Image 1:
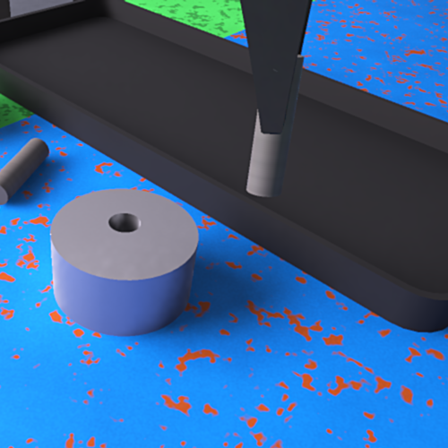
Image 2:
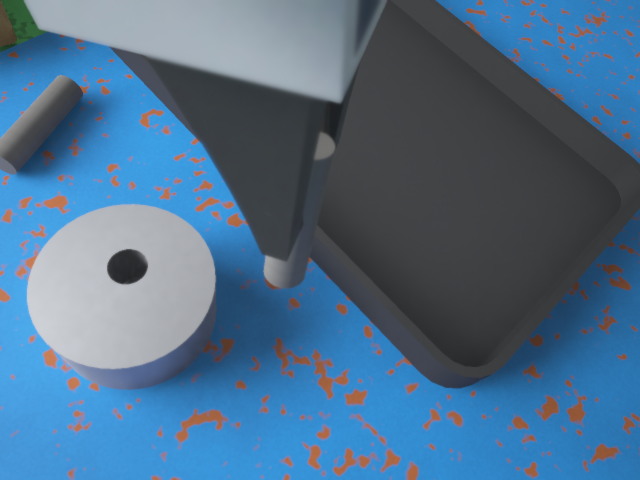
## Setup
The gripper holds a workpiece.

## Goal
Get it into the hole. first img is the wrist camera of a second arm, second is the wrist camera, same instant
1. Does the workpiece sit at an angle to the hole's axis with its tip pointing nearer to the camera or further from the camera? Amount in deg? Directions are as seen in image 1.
Nearer, 16°
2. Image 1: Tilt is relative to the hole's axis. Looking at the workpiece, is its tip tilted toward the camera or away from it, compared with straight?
toward
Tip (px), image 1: (263,191)
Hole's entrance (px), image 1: (124,222)
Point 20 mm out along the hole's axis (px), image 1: (127,156)
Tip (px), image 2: (284,271)
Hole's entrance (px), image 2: (127,266)
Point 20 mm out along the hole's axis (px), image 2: (110,221)
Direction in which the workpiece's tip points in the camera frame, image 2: [-0.17, 0.69, 0.71]
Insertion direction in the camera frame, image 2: [-0.16, 0.47, 0.87]
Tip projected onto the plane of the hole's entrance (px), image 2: (277,298)
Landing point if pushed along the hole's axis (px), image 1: (252,238)
